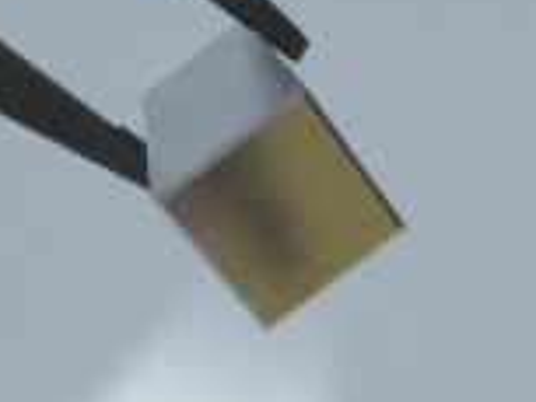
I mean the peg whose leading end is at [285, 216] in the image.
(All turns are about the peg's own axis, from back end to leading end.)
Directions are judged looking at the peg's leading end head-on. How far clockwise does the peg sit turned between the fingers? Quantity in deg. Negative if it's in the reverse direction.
+19
